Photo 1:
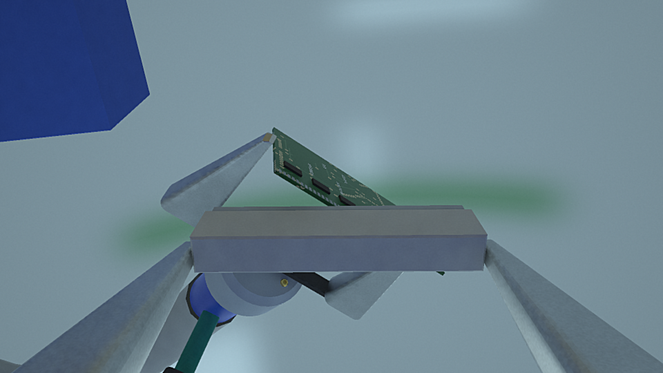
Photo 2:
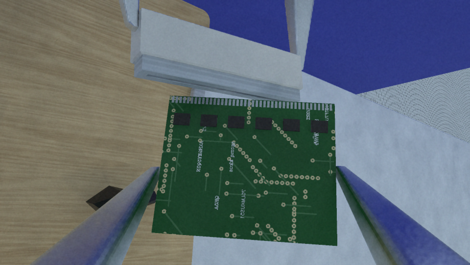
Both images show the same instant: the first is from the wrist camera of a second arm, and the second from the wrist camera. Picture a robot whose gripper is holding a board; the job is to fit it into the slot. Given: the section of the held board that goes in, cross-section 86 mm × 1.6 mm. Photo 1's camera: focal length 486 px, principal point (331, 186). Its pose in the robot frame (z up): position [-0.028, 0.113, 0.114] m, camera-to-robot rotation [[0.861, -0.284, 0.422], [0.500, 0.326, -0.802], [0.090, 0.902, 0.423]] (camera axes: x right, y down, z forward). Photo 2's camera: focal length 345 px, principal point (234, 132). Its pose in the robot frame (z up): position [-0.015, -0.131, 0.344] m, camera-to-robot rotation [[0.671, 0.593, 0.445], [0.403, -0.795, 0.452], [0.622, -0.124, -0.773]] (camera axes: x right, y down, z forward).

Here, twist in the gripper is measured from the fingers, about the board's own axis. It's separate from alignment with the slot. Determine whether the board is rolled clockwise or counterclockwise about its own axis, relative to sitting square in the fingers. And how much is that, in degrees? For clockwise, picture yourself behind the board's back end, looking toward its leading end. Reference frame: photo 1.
0 degrees
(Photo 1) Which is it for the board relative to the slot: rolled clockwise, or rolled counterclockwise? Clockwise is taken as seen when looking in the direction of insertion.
counterclockwise
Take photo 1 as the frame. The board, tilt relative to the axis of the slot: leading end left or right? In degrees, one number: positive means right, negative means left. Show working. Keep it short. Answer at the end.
Leading end at (364, 226)
50 mm back along its center line: (346, 184)
If it were straight, that would be at (359, 182)
The difference has a component of 13.1 px left
At about 2.01 px/mm, that's 13.1 / 2.01 = 6.5 mm
Its back end leans asin(6.5 / 50) = 7° that way, so its leading end points right
Final answer: 7
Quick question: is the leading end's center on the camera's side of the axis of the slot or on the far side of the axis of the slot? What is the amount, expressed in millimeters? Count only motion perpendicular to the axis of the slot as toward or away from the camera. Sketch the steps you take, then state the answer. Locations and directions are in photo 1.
Photo 1: leading end at (364, 226), slot at (337, 218)
Photo 2: leading end at (251, 100), slot at (227, 90)
Let g be the gap along the axis, d the offset away from photo 1's camera, and s the offset to the right in photo 1
s ≈ 10.5 mm
In photo 1 it looks -3.3 mm out along the axis: 0.42 g - 0.91 d + 0.06 s = -3.3
In photo 2 it looks 5.2 mm out along the axis: 0.94 g - 0.27 d + 0.2 s = 5.2
Solving: g = 5.2 mm, d = 6.7 mm
Final answer: 6.7 mm to the far side
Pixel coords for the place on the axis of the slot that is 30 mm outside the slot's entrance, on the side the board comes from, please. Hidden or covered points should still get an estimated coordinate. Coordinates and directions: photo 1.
(337, 190)
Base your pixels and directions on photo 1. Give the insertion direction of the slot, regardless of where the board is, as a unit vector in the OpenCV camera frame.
[-0.01, 0.36, -0.93]
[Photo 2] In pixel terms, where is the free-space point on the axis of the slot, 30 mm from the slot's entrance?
(229, 147)
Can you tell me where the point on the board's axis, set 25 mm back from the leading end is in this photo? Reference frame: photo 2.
(248, 146)
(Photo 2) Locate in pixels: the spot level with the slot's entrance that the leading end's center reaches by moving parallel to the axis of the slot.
(250, 90)
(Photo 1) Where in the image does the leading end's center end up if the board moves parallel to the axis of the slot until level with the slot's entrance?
(365, 232)
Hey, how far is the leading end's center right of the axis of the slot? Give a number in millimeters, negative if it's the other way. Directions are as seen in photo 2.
12.4
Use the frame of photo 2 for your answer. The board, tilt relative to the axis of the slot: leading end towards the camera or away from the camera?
away
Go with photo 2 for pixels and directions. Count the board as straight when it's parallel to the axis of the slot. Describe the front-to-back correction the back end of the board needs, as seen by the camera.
Leaning away from the camera
